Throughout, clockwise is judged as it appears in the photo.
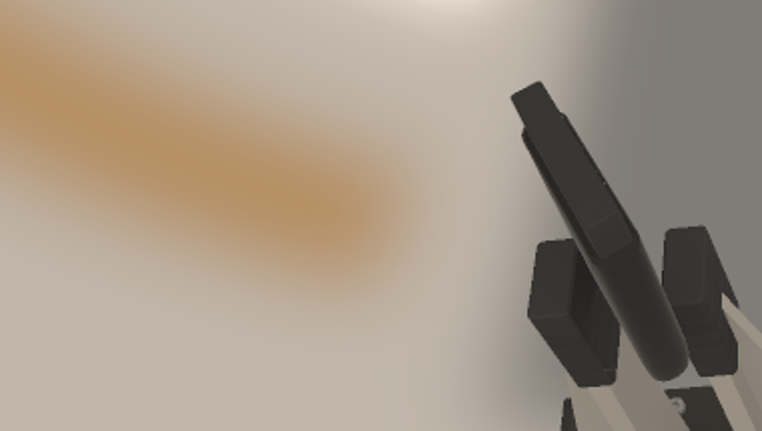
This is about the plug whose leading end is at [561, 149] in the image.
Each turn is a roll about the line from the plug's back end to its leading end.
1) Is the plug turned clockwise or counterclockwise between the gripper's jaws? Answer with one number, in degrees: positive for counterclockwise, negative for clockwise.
31
